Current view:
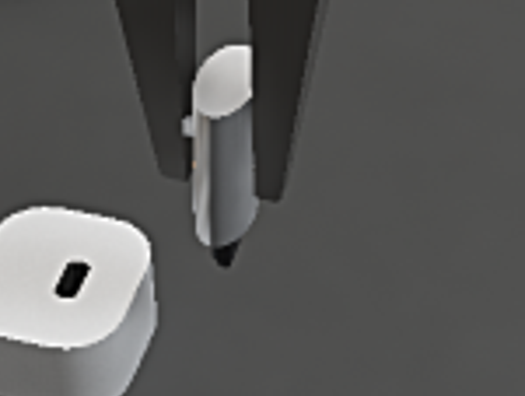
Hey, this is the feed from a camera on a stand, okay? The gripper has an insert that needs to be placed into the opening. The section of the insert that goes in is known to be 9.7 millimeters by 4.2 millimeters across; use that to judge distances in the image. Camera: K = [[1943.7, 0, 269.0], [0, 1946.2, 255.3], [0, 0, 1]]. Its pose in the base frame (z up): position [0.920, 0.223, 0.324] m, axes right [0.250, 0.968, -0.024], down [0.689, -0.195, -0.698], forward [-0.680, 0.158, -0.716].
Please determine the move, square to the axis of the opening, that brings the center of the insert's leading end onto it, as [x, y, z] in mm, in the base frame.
[-14.3, -31.0, 0.0]
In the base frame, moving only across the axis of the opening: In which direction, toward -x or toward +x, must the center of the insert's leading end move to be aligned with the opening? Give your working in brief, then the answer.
Move to the right ≈ -32.7 mm, along [0.14, 0.99, 0.00]
Move further from the camera ≈ 9.9 mm, along [-0.99, 0.14, 0.00]
x: -32.7 × 0.14 + 9.9 × -0.99 = -14.4 mm
Answer: -x
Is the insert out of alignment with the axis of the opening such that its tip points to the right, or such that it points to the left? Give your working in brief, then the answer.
Tip at [227, 258]
30 mm back along its center line: [227, 151]
If it were straight, that would be at [221, 150]
The difference has a component of 5.5 px to the right
At about 5.15 px/mm, that's 5.5 / 5.15 = 1.1 mm
Its rear end leans asin(1.1 / 30) = 2° that way, so its tip points to the left
Answer: Left
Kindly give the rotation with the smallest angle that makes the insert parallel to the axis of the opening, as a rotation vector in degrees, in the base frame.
[2, -1, 0]
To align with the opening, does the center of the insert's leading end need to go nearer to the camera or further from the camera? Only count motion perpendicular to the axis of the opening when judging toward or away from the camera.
Further
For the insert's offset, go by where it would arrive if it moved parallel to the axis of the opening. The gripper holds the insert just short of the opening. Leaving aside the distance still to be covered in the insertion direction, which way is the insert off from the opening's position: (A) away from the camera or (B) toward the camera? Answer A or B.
B
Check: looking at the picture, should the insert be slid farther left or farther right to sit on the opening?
Farther left
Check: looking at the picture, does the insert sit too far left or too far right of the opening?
Too far right
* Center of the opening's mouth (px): [72, 279]
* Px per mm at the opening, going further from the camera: 3.4
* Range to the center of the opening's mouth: 41.4 cm
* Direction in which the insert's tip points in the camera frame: [-0.01, 0.69, 0.72]
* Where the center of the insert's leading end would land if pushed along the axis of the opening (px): [229, 298]
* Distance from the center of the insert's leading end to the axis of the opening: 34.1 mm
